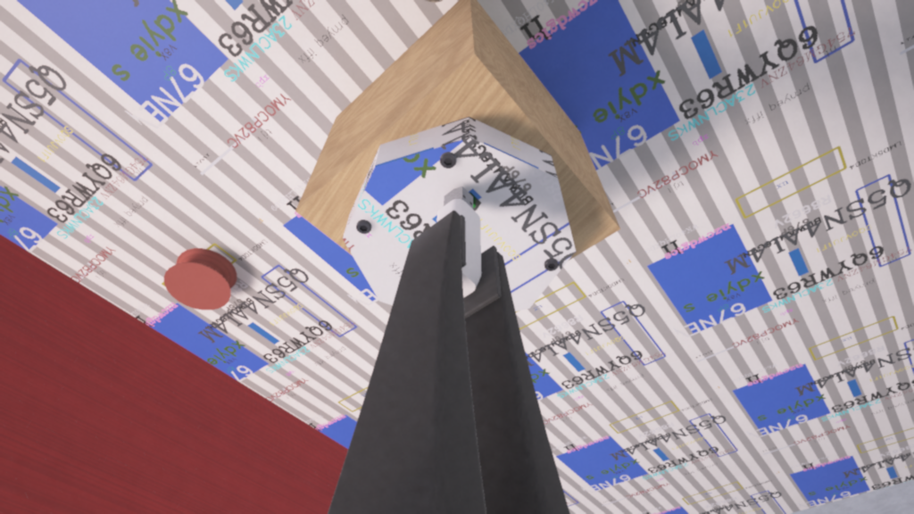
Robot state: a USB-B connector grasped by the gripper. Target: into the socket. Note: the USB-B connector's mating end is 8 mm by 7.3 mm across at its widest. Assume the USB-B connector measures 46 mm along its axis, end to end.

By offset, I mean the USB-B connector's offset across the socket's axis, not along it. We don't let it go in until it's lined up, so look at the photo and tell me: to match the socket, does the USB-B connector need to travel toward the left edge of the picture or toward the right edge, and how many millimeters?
Toward the right edge, 2.7 mm
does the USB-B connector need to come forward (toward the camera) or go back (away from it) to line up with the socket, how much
back, 3.5 mm
